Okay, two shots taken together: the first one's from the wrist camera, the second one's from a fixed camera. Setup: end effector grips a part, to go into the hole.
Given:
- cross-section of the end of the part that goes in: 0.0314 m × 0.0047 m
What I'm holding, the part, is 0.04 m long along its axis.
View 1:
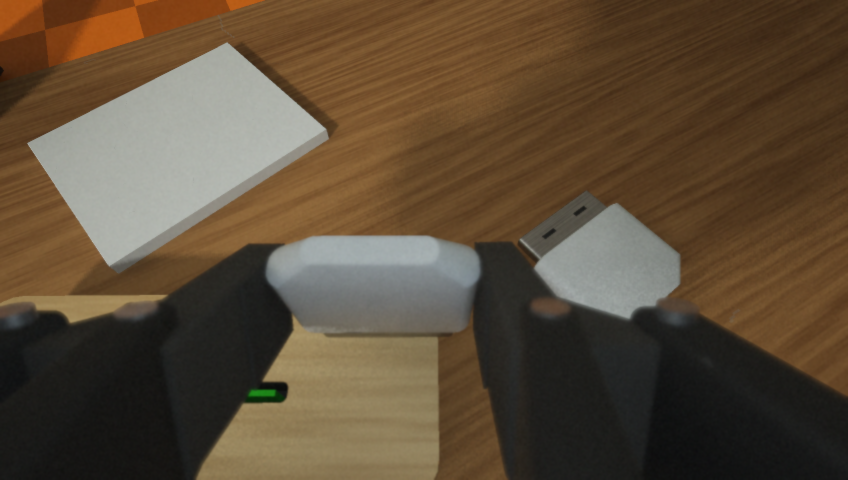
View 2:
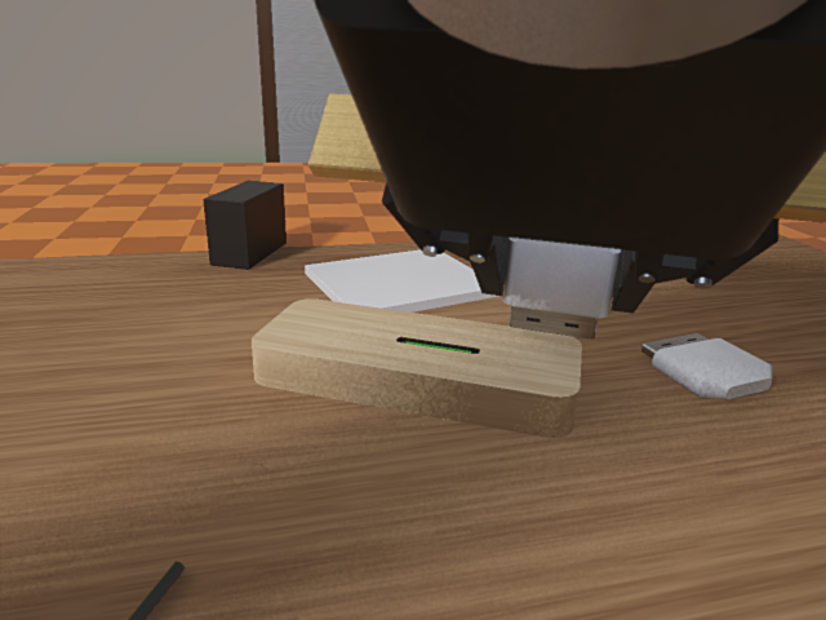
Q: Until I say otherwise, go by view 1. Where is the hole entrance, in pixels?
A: (221, 392)
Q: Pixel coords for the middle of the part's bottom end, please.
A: (388, 328)
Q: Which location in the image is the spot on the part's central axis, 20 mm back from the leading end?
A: (380, 296)
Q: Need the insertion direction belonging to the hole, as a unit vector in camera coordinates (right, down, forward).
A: [0.01, 0.51, 0.86]
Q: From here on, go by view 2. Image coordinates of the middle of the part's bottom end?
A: (551, 330)
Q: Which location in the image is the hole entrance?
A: (437, 345)
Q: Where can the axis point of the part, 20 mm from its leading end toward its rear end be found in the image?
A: (558, 281)
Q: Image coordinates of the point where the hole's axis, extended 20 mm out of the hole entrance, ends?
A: (440, 295)
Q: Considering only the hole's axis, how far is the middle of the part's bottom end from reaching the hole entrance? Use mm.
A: 6.1 mm
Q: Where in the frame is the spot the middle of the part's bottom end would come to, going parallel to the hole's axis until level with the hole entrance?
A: (549, 345)
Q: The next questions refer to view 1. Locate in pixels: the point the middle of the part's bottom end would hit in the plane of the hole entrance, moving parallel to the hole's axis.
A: (390, 336)
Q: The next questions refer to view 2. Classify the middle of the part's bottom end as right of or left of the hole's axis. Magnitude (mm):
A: 41.1 mm right
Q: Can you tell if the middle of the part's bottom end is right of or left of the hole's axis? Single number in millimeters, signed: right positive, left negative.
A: +41.1
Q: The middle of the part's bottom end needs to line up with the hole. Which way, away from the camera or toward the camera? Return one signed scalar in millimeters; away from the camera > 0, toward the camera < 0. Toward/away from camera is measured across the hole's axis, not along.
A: -9.3
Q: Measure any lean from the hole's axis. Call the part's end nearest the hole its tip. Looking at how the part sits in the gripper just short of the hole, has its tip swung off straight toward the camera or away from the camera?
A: Its tip has swung 2° away from the camera.
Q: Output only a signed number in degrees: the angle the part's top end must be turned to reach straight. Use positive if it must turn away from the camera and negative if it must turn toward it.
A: 2
